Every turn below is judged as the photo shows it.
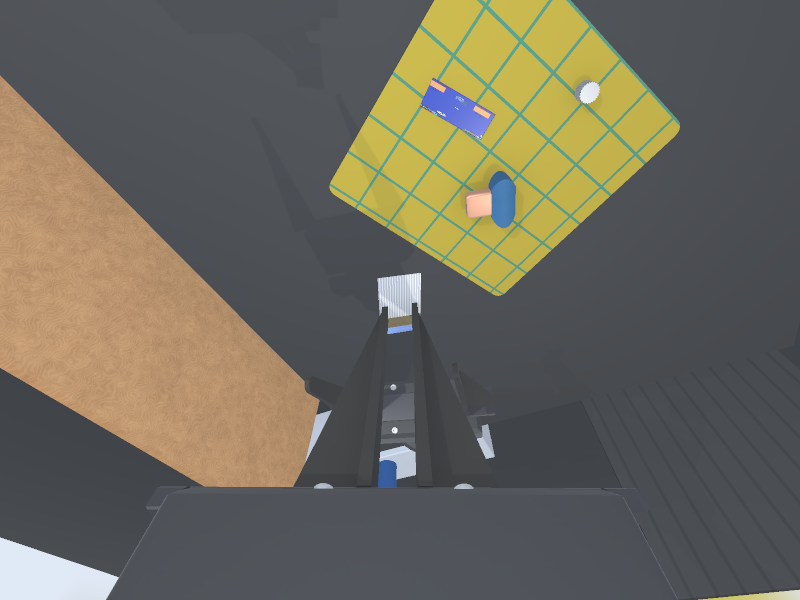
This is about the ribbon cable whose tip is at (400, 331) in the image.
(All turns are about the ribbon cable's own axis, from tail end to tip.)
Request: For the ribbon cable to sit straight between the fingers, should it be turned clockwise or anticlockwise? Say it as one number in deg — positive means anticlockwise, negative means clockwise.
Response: -15

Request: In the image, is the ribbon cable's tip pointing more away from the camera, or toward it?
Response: away

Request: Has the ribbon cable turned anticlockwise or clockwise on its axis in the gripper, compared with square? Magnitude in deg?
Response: 15 degrees anticlockwise
